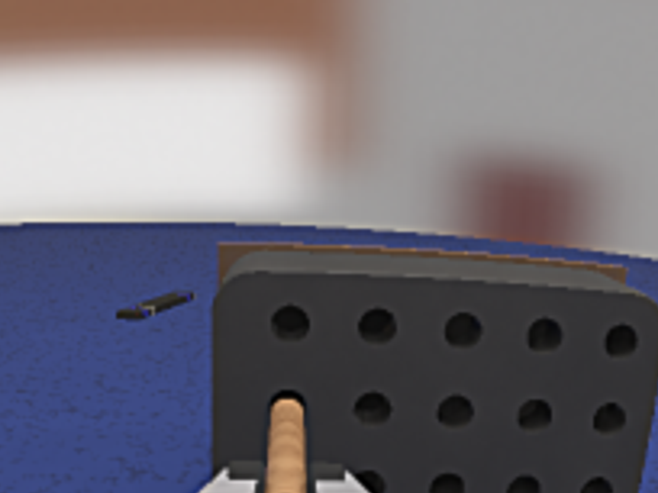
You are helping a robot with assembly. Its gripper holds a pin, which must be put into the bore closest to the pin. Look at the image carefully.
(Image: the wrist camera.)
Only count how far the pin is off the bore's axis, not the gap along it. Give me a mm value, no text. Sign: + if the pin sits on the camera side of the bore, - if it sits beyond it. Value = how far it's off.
4.4
